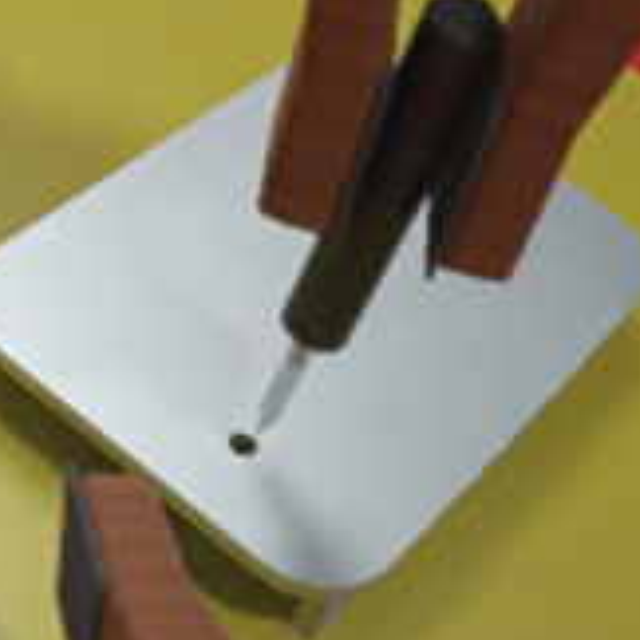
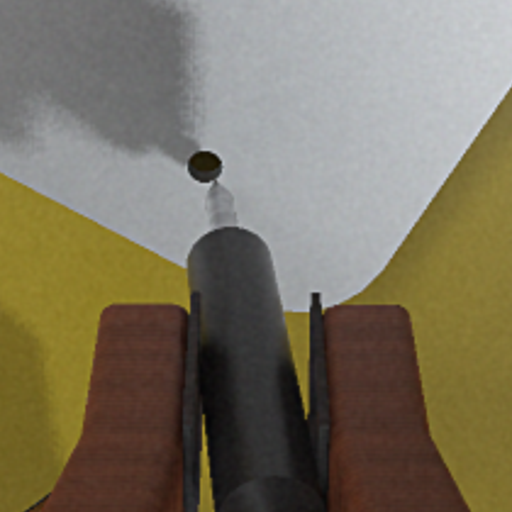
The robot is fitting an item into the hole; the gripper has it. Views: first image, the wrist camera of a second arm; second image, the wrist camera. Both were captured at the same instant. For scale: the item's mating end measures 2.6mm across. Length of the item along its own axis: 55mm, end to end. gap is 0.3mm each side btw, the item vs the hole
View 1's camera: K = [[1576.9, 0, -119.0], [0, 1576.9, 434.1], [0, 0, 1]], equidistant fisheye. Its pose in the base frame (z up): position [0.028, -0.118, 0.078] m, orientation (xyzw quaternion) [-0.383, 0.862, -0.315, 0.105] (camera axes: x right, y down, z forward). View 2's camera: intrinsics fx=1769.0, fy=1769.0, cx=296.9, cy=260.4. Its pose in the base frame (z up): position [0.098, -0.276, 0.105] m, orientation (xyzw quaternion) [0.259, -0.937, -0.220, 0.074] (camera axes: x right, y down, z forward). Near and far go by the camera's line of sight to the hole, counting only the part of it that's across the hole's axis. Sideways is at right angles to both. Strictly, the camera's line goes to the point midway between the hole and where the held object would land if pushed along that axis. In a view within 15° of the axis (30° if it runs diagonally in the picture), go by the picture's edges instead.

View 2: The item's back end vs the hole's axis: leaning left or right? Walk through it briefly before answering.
Tip at [215, 182]
50 mm back along its center line: [267, 494]
If it were straight, that would be at [202, 499]
The difference has a component of 64.4 px right
At about 15.35 px/mm, that's 64.4 / 15.35 = 4.2 mm
Its back end leans asin(4.2 / 50) = 5° that way, so its tip points left
Final answer: right
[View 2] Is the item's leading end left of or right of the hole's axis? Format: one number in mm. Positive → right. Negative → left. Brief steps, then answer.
Tip at [215, 182], hole at [204, 166]
Gap along the axis ≈ 2.7 mm
Pushed straight in, it lands at [216, 170]
Its miss has a component of 11.6 px right
Scale that way ≈ 10.93 px/mm
Offset = 11.6 / 10.93 = 1.1 mm
Final answer: 1.1
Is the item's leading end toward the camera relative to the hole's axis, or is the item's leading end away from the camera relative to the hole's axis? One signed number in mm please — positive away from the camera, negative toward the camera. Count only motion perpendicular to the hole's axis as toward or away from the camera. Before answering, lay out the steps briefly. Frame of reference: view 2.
View 2: tip at [215, 182], hole at [204, 166]
View 1: tip at [258, 433], hole at [243, 444]
Let g be the gap along the axis, d the offset away from view 2's camera, and s the offset to the right in view 2
s ≈ 1.1 mm
In view 2 it looks 1.4 mm out along the axis: 0.4 g + 0.91 d - 0.01 s = 1.4
In view 1 it looks 1.6 mm out along the axis: 0.66 g - 0.75 d + 0.06 s = 1.6
Solving: g = 2.7 mm, d = 0.4 mm
Final answer: 0.4
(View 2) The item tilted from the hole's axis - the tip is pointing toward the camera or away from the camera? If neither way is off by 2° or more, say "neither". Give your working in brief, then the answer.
Tip at [215, 182]
50 mm back along its center line: [267, 494]
If it were straight, that would be at [202, 499]
The difference has a component of 5.4 px toward the camera
At about 12.78 px/mm, that's 5.4 / 12.78 = 0.4 mm
Its back end leans asin(0.4 / 50) = 0° that way
Final answer: neither
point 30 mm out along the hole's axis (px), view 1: [320, 234]
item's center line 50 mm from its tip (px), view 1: [452, 51]
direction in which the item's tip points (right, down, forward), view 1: [-0.14, 0.60, 0.79]
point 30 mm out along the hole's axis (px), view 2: [195, 325]
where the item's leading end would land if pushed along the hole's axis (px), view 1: [252, 449]
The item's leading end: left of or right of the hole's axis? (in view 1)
right
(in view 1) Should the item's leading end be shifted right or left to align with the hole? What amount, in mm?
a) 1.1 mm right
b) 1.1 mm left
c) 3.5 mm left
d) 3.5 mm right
b
